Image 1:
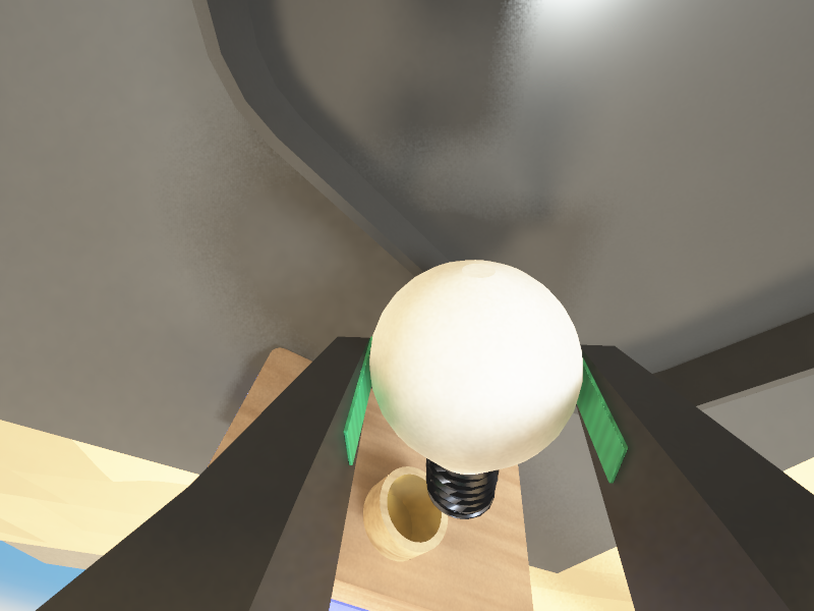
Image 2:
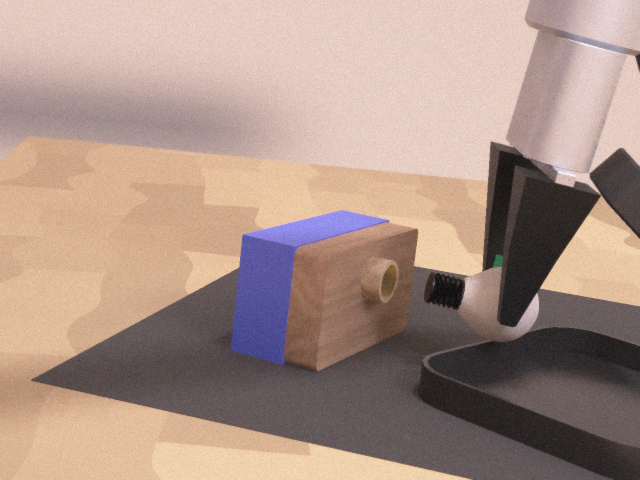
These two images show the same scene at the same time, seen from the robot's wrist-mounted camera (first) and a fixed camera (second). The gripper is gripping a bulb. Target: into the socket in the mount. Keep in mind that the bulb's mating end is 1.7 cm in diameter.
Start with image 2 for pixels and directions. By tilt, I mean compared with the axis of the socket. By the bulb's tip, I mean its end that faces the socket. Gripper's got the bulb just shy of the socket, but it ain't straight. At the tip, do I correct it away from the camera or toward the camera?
Away
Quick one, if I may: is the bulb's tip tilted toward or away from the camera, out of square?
Toward
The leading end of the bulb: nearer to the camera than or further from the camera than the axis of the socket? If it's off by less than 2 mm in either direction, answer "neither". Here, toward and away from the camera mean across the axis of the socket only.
neither
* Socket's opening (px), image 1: (415, 506)
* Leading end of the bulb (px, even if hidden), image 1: (460, 487)
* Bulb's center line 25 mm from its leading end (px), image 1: (466, 415)
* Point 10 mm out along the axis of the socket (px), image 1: (433, 494)
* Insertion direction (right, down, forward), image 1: [-0.49, 0.63, 0.61]
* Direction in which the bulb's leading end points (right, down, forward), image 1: [0.03, 0.85, 0.52]
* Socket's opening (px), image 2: (388, 281)
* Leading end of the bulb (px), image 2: (428, 286)
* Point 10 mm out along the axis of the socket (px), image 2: (406, 286)
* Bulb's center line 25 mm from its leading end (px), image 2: (474, 298)
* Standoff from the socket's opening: 22 mm
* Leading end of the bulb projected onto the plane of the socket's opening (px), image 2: (389, 277)
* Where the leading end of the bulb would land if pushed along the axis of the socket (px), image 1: (413, 514)
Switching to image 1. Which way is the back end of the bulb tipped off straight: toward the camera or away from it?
The back end is tipped toward the camera.
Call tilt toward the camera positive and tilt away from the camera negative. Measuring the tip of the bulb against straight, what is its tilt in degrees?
-20°
